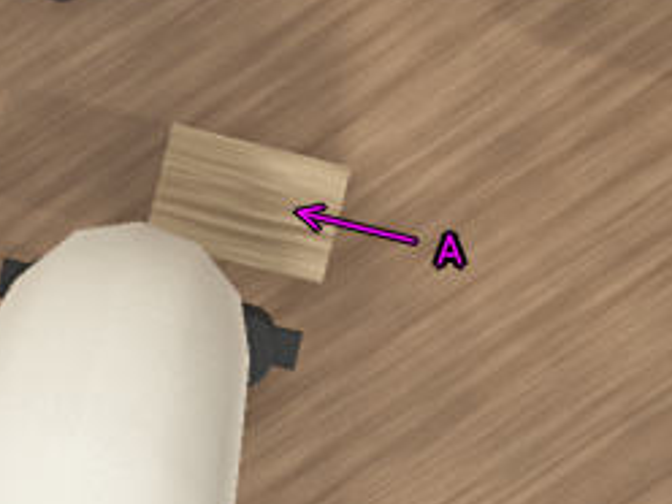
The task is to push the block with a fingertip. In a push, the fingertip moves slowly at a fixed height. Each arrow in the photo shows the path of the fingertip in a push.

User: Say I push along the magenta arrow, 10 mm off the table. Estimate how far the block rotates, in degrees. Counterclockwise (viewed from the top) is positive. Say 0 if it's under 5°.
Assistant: 0
